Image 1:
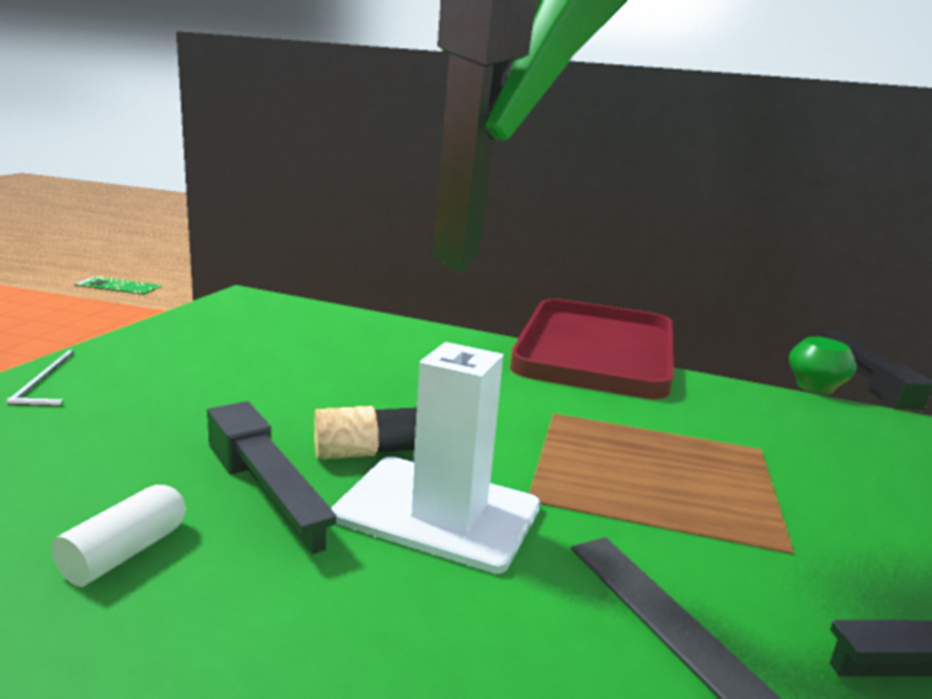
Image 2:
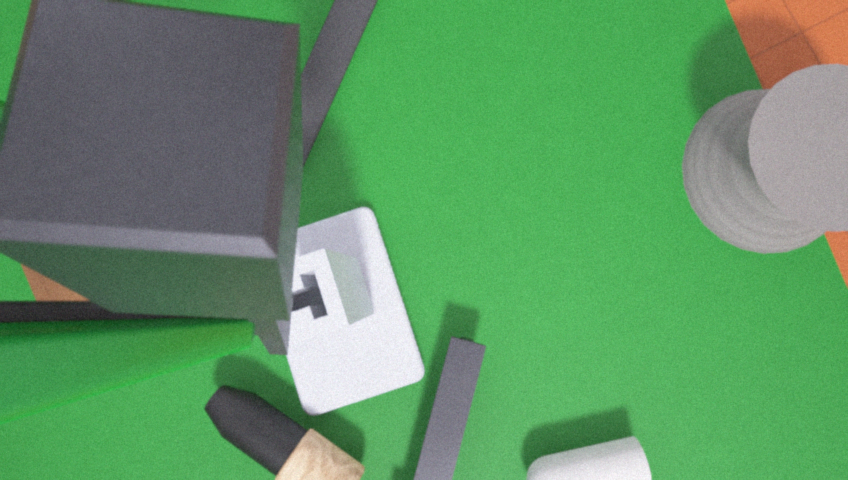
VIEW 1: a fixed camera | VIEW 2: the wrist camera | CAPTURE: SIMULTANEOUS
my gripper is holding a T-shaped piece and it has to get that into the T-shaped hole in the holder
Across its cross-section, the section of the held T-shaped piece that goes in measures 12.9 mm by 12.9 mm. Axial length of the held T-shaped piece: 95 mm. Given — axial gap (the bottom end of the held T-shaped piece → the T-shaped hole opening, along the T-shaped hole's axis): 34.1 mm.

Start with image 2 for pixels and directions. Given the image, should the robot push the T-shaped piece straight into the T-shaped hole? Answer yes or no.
No. Swing the T-shaped piece's tail end 12 degrees left and 12 degrees toward the bottom of the picture, pivoting on its tip. Roll it 21 degrees counterclockwise, as seen from its tail end. Move the T-shaped piece 4.2 mm toward the top of the picture. Then slide it straight in.
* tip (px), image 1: (460, 259)
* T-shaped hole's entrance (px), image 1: (462, 358)
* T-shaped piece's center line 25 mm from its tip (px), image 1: (467, 190)
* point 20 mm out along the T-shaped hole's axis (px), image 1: (467, 303)
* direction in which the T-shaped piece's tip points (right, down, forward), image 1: [-0.10, 0.78, 0.62]
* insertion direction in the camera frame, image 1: [-0.08, 0.93, 0.35]
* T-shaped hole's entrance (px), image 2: (298, 299)
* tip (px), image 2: (260, 324)
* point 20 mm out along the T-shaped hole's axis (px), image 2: (277, 302)
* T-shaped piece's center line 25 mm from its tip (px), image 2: (249, 303)
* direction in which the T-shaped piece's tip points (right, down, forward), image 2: [-0.18, 0.28, 0.94]
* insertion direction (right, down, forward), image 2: [0.03, 0.07, 1.00]
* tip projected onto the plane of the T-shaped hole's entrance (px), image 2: (298, 315)
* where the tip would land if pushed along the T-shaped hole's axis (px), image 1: (452, 354)
